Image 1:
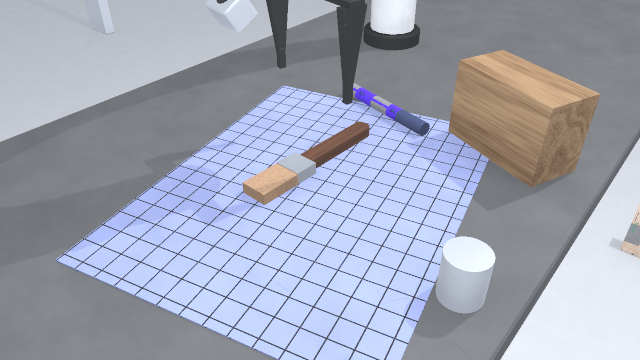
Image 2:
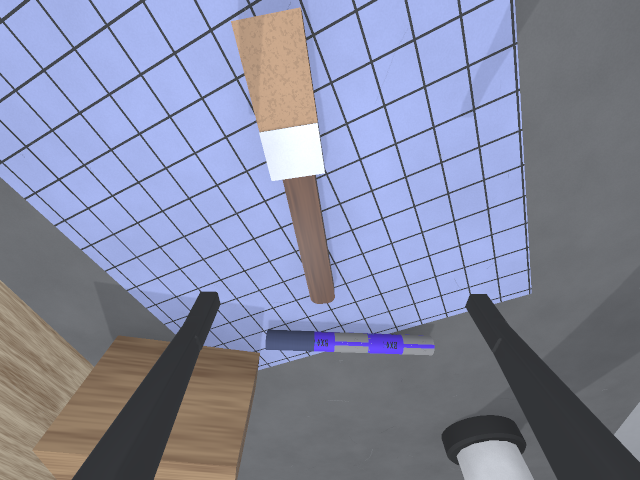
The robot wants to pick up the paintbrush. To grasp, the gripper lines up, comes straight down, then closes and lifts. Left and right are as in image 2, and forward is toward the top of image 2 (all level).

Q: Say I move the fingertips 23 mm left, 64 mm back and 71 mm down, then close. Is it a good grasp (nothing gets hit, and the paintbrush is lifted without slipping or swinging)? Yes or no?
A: Yes

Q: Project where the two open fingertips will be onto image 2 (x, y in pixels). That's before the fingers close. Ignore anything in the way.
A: [235, 292] and [369, 293]

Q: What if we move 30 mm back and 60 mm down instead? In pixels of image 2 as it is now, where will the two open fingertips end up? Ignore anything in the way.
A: [257, 266] and [412, 267]

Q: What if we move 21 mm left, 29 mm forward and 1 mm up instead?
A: [141, 239] and [431, 241]

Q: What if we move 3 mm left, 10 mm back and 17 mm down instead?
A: [229, 287] and [438, 289]

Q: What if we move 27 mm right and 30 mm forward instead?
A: [281, 233] and [571, 236]
